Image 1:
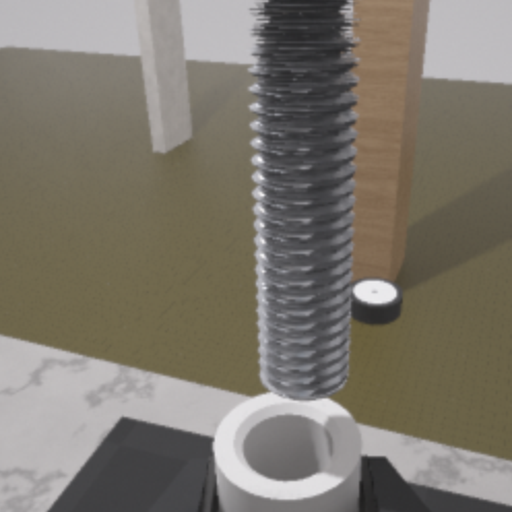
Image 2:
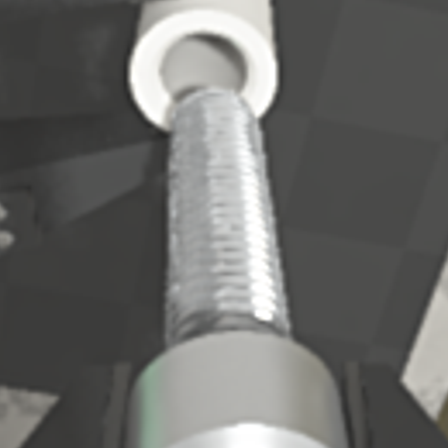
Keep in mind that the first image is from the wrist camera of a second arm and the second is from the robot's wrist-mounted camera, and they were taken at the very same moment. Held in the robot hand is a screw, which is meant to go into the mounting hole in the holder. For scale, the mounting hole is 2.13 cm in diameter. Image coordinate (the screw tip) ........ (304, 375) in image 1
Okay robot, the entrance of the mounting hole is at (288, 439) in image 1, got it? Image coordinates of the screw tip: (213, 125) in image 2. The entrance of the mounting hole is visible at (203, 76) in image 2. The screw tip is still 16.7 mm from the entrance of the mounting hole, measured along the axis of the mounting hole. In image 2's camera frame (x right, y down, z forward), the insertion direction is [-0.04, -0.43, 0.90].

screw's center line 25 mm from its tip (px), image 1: (304, 274)
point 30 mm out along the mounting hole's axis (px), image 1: (286, 331)
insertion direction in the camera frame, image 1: [0.00, 0.88, 0.47]
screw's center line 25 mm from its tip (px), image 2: (218, 187)
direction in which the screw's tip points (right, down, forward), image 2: [-0.09, -0.43, 0.90]
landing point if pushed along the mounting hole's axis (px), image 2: (214, 89)
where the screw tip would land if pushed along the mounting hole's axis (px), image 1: (304, 432)

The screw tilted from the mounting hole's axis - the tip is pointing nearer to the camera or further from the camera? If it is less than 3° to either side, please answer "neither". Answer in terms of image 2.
neither

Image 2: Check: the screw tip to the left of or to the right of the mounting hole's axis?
right

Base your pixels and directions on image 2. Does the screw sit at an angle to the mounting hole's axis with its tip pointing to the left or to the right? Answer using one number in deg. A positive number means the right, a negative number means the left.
-2.7

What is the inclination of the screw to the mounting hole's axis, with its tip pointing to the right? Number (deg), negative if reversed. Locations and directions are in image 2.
-2.7

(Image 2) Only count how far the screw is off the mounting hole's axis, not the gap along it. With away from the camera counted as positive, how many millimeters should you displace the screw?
-3.4 mm

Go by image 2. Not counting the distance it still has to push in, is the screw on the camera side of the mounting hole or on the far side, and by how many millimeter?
On the far side, 3.4 mm.
